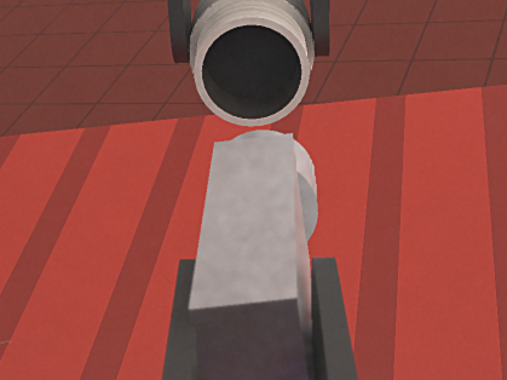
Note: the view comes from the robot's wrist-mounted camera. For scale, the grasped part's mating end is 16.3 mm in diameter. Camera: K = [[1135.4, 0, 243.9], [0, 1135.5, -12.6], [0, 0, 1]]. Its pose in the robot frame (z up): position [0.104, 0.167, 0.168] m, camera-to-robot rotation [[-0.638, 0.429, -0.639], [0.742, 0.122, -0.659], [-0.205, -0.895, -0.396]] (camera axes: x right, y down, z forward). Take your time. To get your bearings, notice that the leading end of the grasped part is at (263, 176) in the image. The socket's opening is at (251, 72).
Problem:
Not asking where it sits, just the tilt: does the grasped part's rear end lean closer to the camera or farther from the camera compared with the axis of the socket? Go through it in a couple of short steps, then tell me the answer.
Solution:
Tip at (263, 176)
50 mm back along its center line: (257, 351)
If it were straight, that would be at (269, 363)
The difference has a component of 12.5 px closer to the camera
At about 7.66 px/mm, that's 12.5 / 7.66 = 1.6 mm
Its rear end leans asin(1.6 / 50) = 2° that way, so its tip points farther from the camera
So: Closer
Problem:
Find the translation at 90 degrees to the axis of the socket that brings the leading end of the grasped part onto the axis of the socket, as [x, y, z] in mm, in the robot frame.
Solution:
[-1.5, -0.7, 11.0]
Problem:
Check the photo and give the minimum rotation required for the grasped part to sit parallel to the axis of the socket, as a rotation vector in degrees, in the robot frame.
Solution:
[-2, 1, 1]
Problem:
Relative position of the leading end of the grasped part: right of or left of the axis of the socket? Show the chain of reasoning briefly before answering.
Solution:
Tip at (263, 176), socket at (251, 72)
Gap along the axis ≈ 17.8 mm
Pushed straight in, it lands at (262, 132)
Its miss has a component of 9.1 px right
Scale that way ≈ 5.85 px/mm
Offset = 9.1 / 5.85 = 1.6 mm
So: Right
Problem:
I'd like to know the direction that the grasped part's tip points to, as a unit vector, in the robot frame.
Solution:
[-0.74, -0.65, -0.18]
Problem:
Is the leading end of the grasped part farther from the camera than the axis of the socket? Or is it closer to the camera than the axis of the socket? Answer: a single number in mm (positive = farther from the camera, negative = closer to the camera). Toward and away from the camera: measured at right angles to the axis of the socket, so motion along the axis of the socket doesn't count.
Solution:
11.0
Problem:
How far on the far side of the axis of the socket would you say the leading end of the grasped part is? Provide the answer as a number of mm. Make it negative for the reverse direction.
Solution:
11.0
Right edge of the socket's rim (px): (301, 71)
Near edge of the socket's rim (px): (250, 24)
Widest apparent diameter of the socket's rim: 100 px
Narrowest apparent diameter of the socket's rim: 94 px
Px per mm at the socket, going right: 5.9
